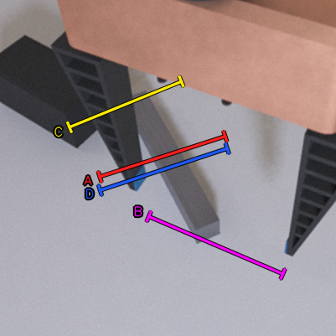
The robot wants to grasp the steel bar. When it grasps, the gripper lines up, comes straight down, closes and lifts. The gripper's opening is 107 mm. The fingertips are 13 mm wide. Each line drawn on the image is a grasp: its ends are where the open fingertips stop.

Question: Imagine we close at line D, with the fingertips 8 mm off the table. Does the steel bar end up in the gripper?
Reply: Yes
